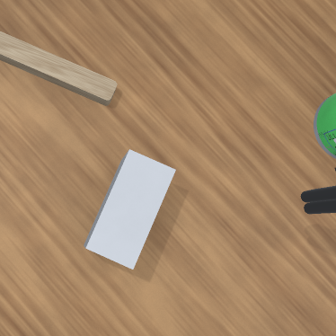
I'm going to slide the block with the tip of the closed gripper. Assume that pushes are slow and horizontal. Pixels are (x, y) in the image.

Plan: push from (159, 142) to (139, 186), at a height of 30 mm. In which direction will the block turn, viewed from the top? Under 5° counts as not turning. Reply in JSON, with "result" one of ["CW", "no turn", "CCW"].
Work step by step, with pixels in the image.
In the image, it goes mostly down.
The center of mass is at (126, 210).
The push's line passes through the center of mass.
Pushing down, through the center of mass, slides it with almost no turn.
Answer: {"result": "no turn"}
